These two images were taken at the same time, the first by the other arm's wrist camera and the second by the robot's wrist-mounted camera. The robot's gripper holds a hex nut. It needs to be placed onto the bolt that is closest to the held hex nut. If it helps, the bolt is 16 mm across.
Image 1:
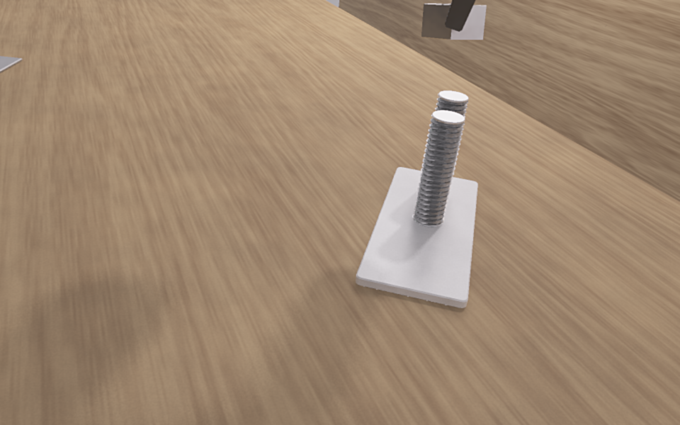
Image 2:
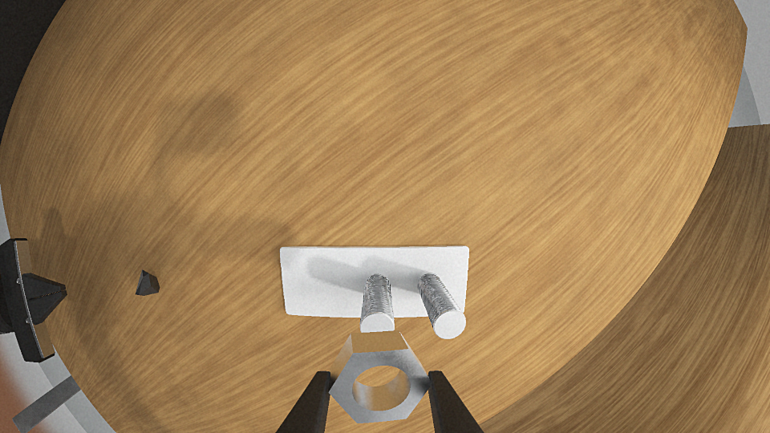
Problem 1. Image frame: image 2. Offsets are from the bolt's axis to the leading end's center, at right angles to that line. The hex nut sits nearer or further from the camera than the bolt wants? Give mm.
Nearer, 5 mm.

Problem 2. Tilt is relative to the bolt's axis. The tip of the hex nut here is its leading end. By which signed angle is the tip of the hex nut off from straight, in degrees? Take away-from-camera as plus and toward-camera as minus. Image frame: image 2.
+6°

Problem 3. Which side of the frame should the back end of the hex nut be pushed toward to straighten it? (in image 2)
Left

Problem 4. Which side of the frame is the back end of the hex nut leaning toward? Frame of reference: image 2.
Right

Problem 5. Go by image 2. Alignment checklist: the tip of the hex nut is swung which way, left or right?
left
